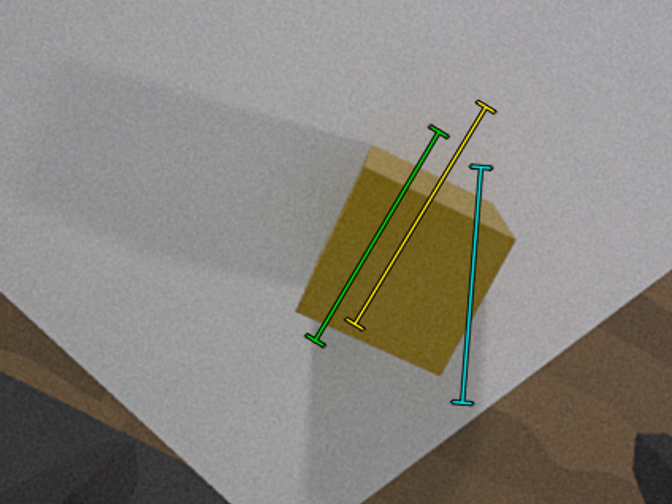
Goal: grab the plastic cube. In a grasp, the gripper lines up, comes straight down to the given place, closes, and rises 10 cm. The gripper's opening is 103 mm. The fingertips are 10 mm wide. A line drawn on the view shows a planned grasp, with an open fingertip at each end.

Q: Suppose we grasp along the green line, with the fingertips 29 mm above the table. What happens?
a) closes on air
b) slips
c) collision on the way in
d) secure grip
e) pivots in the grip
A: d
